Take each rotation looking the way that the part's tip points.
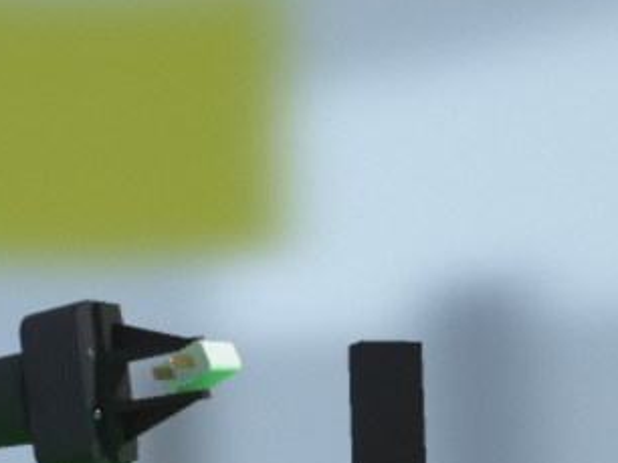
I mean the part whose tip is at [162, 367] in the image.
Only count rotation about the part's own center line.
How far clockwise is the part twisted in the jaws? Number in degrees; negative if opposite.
19
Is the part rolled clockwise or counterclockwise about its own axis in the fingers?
Clockwise
